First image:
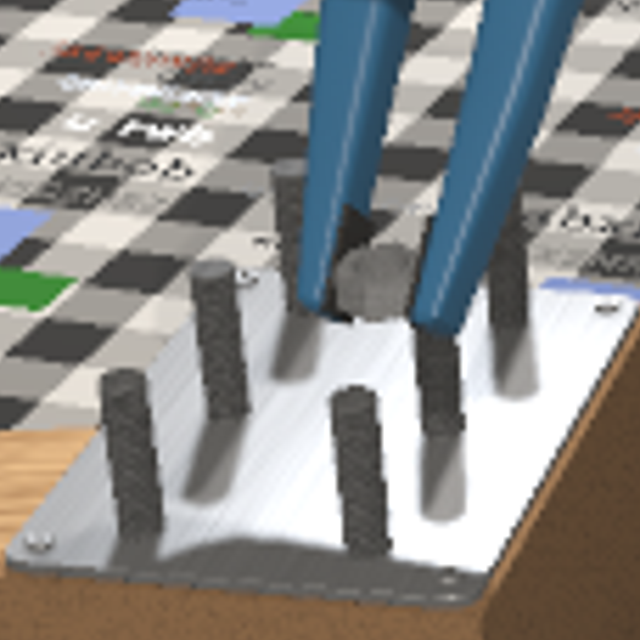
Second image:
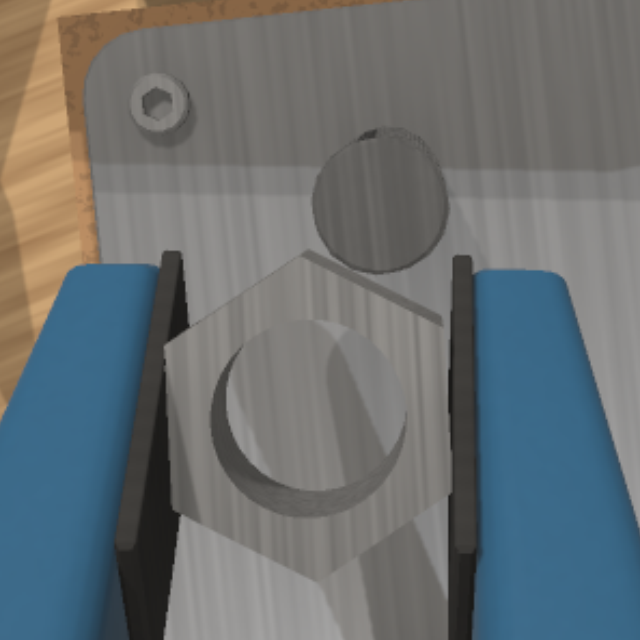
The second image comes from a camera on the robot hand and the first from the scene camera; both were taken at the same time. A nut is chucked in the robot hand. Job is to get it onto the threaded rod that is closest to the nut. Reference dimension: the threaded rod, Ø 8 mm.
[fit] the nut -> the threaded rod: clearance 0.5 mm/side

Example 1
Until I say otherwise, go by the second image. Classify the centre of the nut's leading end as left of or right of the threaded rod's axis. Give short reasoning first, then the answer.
Leading end at (316, 398), threaded rod at (380, 206)
Gap along the axis ≈ 12.6 mm
Pushed straight on, it lands at (329, 360)
Its miss has a component of 50.5 px left
Scale that way ≈ 17.69 px/mm
Offset = 50.5 / 17.69 = 2.9 mm
=> left
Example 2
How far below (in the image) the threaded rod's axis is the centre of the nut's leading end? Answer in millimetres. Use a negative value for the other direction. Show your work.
Leading end at (316, 398), threaded rod at (380, 206)
Gap along the axis ≈ 12.6 mm
Pushed straight on, it lands at (329, 360)
Its miss has a component of 154.2 px down in the image
Scale that way ≈ 17.77 px/mm
Offset = 154.2 / 17.77 = 8.7 mm
=> 8.7
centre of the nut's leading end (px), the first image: (385, 302)
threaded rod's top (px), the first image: (352, 396)
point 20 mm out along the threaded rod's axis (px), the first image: (340, 281)
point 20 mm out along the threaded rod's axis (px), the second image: (371, 234)
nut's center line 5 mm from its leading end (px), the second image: (310, 413)
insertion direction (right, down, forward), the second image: [-0.03, 0.02, 1.00]
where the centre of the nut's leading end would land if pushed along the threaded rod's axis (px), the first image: (392, 373)
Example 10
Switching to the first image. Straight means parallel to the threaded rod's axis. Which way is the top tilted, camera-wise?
Toward the camera.
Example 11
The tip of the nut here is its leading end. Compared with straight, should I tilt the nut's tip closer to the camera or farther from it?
Closer to the camera.
